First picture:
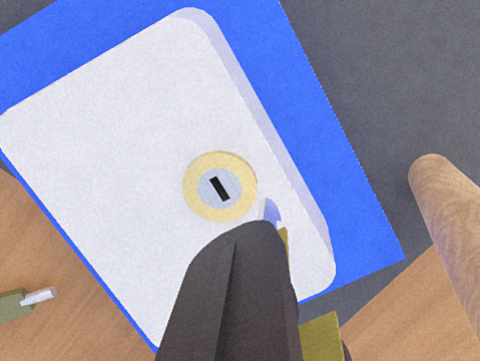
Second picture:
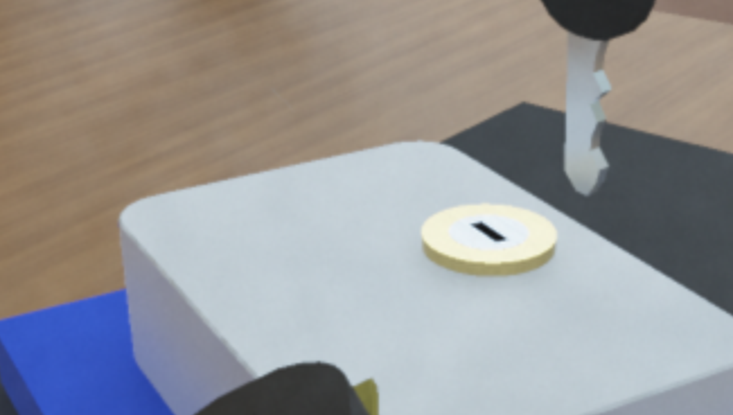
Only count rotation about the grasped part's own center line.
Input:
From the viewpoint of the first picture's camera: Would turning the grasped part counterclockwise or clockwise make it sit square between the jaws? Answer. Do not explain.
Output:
Clockwise
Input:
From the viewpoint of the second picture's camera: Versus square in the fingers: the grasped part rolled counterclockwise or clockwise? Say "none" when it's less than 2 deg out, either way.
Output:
Counterclockwise
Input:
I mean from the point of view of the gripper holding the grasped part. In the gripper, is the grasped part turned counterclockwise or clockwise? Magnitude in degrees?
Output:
Counterclockwise, 7.8 deg
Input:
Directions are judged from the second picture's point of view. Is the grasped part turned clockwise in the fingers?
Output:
No
